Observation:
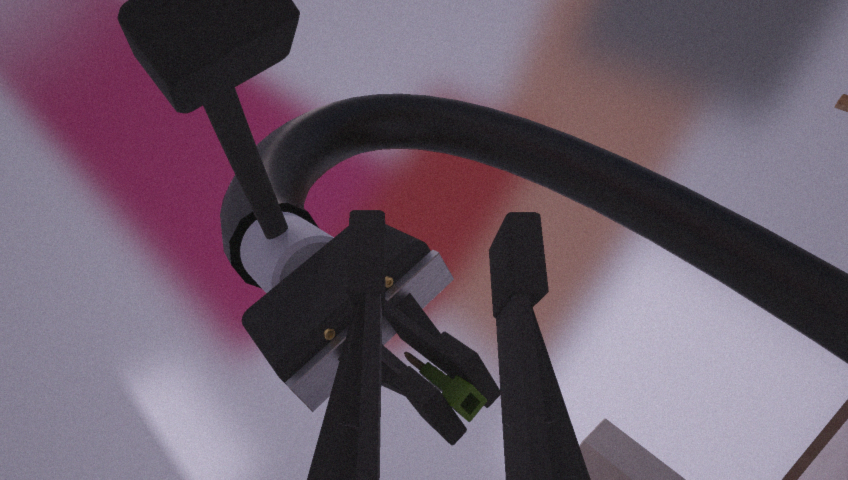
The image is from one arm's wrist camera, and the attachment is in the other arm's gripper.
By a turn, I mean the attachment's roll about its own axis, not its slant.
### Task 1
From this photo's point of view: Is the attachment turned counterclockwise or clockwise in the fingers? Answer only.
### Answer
Counterclockwise
